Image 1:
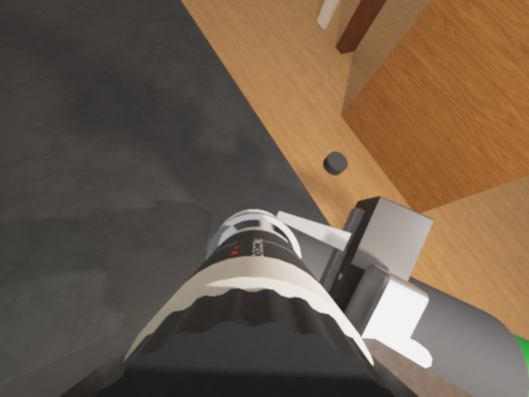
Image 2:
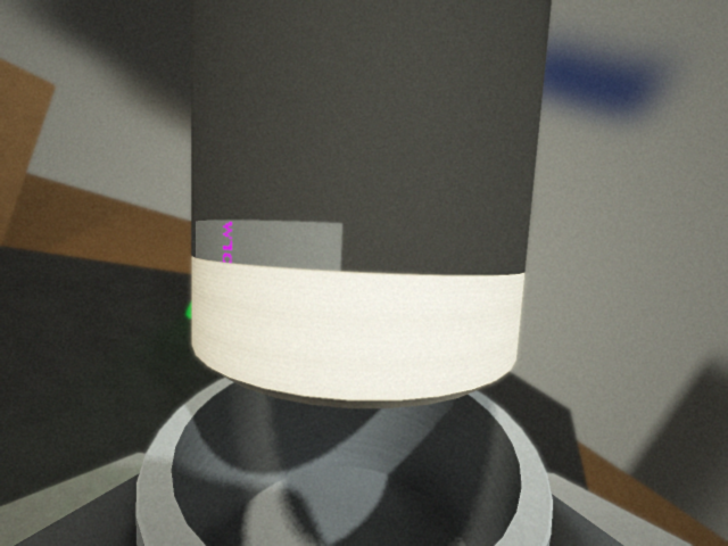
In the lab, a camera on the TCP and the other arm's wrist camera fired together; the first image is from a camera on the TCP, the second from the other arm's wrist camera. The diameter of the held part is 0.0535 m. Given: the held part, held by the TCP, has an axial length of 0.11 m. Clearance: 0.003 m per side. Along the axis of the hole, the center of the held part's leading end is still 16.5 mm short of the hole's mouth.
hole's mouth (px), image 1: (254, 261)
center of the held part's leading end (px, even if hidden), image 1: (255, 269)
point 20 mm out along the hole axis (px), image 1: (254, 270)
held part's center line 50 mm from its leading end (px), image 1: (253, 305)
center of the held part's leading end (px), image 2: (356, 337)
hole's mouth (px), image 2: (351, 418)
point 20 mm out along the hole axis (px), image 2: (357, 318)
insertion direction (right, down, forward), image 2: [-0.07, 0.99, 0.12]
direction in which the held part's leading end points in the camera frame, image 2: [-0.05, 0.99, 0.09]
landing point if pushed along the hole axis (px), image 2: (350, 419)
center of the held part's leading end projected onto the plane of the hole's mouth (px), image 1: (254, 262)
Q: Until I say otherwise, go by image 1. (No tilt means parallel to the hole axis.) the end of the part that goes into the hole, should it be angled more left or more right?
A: left
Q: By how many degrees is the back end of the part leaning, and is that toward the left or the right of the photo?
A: 2.1°, toward the left.
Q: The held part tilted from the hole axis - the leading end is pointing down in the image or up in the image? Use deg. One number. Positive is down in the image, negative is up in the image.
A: 0.0
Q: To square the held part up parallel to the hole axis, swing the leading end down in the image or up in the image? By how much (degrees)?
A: 0.0 degrees
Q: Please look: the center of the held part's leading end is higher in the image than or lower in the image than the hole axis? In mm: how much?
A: lower, 0.3 mm
